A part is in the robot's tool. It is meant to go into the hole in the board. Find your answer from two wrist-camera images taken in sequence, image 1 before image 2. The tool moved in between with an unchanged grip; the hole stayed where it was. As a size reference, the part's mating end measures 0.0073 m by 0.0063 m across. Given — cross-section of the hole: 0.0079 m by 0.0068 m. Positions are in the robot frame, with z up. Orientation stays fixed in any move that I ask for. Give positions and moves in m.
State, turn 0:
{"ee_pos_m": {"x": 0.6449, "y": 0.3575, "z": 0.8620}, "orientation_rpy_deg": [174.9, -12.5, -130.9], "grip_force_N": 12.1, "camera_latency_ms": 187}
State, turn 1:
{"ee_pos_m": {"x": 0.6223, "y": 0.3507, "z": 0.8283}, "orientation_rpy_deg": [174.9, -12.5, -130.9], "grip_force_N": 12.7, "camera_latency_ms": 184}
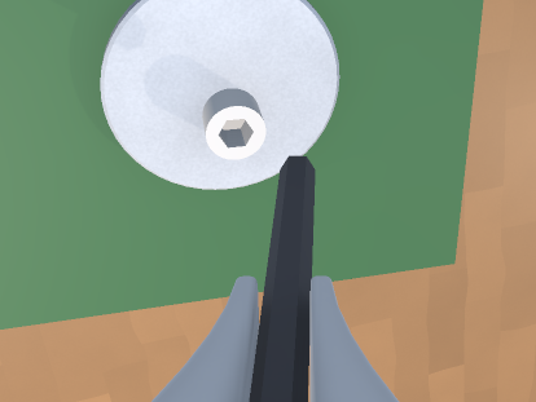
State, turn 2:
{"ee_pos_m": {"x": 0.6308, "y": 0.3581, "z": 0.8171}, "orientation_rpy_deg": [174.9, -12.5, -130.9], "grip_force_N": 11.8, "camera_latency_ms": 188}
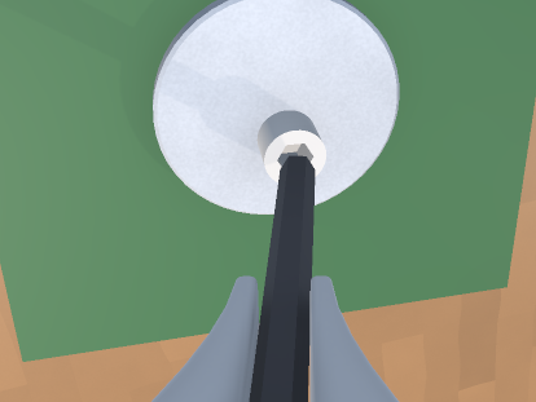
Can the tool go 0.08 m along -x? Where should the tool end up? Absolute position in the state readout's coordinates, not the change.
{"x": 0.5508, "y": 0.3581, "z": 0.8171}

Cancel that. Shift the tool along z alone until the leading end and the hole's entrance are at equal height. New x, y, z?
{"x": 0.6308, "y": 0.3581, "z": 0.8139}

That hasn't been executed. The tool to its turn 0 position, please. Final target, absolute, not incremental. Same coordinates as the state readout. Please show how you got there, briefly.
Now at {"x": 0.6308, "y": 0.3581, "z": 0.8171}
Move by {"x": 0.0141, "y": -0.0006, "z": 0.0449}
x: 0.6308 + 0.0141 = 0.6449
y: 0.3581 - 0.0006 = 0.3575
z: 0.8171 + 0.0449 = 0.8620
Final answer: {"x": 0.6449, "y": 0.3575, "z": 0.8620}
